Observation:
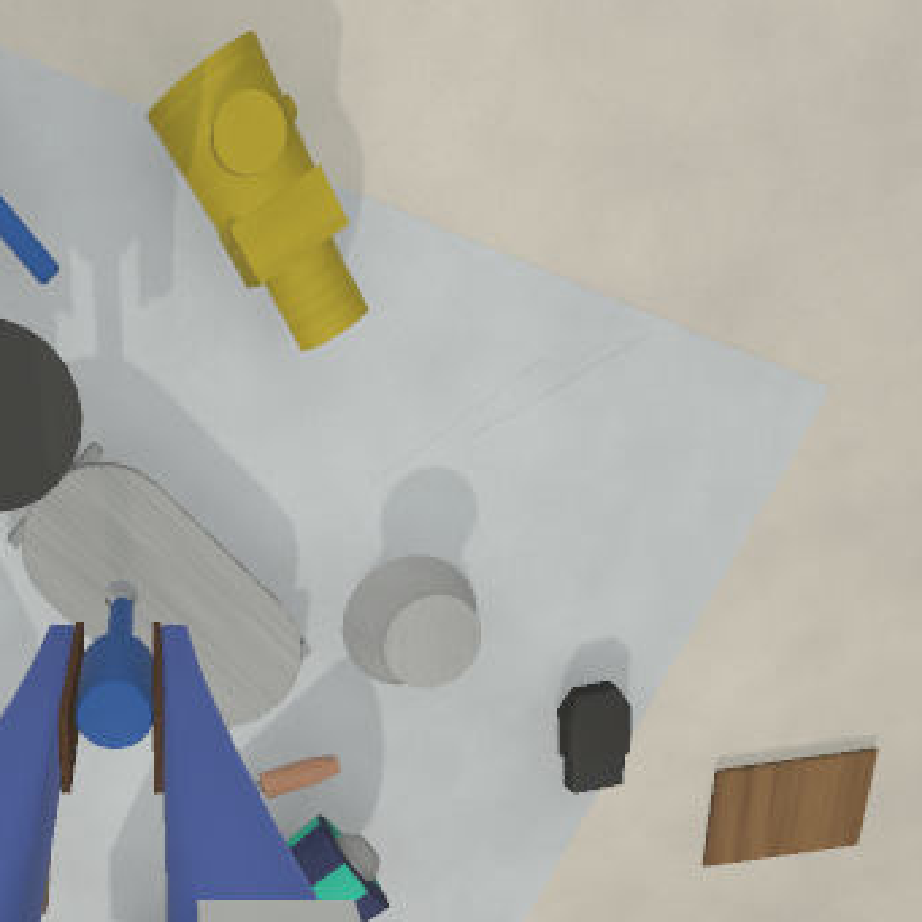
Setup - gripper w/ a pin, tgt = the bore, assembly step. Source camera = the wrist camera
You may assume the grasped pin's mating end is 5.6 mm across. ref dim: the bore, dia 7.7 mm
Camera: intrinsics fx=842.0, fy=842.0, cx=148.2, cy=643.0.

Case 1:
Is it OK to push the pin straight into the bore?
Not yet. Tilt the pin's rear end 4° right and 5° towards the camera, pivoting on its tip. Move the pin 1.2 mm towards the camera. Then guide it straight in.
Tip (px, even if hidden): [122, 607]
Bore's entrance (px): [120, 596]
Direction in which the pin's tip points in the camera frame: [0.00, -0.44, 0.90]
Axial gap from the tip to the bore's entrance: 4.8 mm
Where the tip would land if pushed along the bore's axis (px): [121, 601]
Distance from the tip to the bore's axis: 1.2 mm
